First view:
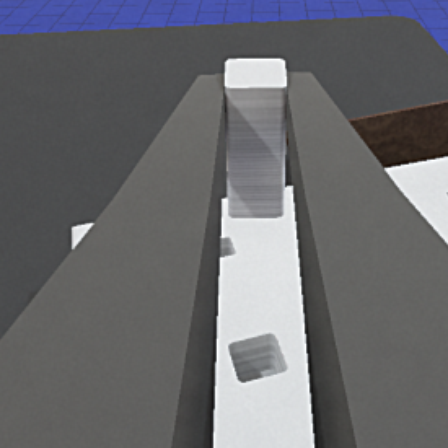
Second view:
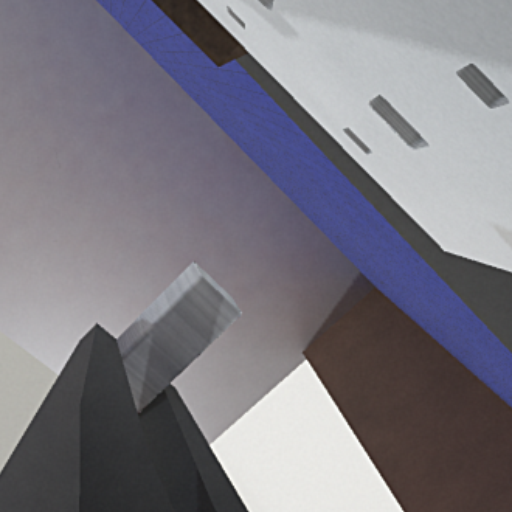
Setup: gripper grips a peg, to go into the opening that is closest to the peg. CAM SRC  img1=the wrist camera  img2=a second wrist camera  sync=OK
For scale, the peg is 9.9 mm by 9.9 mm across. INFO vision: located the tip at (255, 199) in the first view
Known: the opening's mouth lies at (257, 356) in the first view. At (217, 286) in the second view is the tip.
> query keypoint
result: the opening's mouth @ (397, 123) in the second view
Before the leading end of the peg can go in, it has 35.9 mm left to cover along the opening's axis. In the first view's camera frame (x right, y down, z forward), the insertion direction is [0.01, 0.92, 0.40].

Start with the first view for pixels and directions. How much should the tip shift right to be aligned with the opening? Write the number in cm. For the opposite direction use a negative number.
-0.06

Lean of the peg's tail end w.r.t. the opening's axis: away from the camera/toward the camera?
Toward

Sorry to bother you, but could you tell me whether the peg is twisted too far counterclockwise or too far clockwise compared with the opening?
Clockwise

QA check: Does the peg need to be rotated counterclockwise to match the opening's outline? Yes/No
Yes

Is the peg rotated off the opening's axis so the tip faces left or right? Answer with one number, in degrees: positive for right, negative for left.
-1

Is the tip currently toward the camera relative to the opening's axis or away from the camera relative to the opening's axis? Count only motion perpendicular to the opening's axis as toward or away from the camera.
Away

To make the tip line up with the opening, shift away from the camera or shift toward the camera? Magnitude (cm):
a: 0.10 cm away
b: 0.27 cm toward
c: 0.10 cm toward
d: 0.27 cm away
b
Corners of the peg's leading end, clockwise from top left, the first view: (229, 183), (281, 182), (284, 217), (227, 218)
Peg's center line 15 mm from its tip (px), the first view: (255, 130)
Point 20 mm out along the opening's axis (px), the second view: (295, 223)
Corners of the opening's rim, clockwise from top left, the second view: (366, 103), (380, 94), (430, 146), (412, 150)
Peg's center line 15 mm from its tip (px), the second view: (155, 348)
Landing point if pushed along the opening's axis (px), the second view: (387, 119)
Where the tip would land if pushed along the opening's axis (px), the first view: (259, 345)
